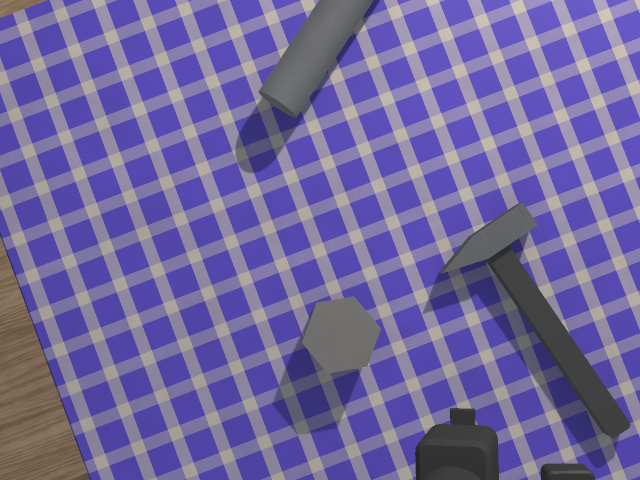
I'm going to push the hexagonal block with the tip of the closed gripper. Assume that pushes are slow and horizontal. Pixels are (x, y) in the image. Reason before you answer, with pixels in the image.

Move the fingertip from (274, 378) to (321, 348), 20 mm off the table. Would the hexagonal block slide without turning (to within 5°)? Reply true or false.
Center of mass: (340, 333)
Looking along the push, its line passes 1 mm right of the center of mass.
That leaves almost no lever to turn it.
Answer: true
